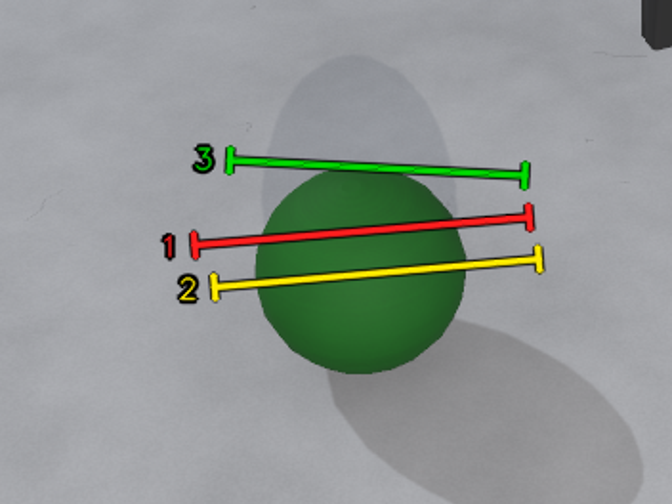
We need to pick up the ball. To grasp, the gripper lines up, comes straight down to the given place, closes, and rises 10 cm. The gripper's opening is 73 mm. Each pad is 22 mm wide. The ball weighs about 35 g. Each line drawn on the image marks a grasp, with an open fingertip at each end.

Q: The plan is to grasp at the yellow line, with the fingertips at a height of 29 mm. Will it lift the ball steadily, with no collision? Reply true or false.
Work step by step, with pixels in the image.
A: Open fingertips: (214, 287) and (538, 259)
Way in: clear.
The fingers overlap it by 19 mm from their tips.
Width at the pads: 46 mm
Once gripped, the pads press on it about 10° from head-on.
Weight: about 35 g
Center of mass: (361, 269), 8 mm horizontally from the middle of where it's gripped
The pads can hold that.
Answer: true
